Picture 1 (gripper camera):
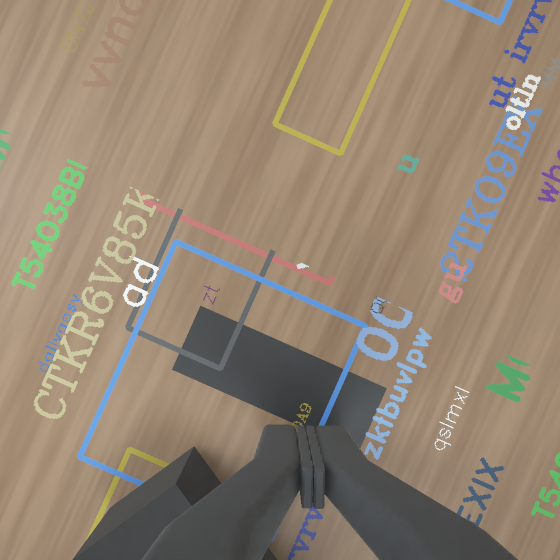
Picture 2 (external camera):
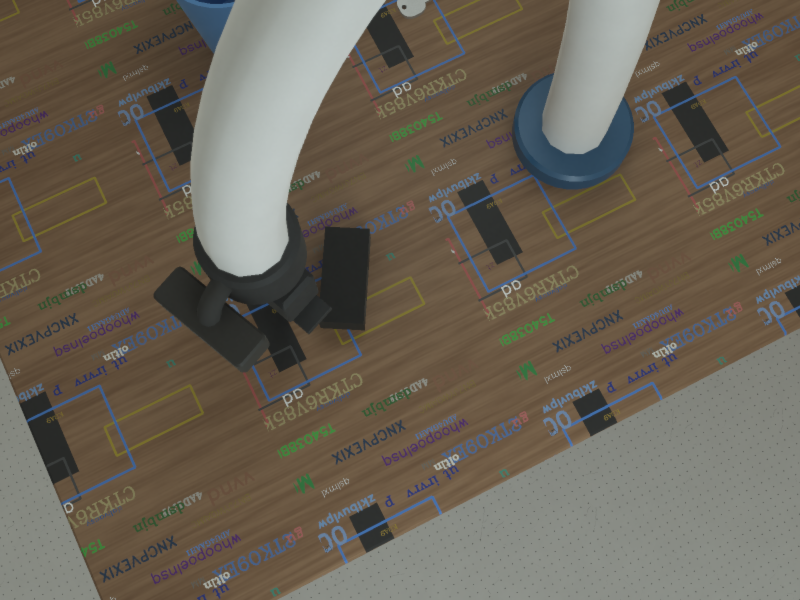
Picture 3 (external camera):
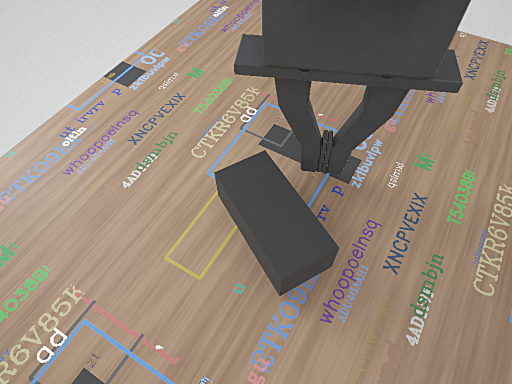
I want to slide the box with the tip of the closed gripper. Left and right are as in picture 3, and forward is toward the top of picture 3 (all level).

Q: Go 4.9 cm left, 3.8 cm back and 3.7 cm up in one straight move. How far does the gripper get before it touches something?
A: About 2.1 cm
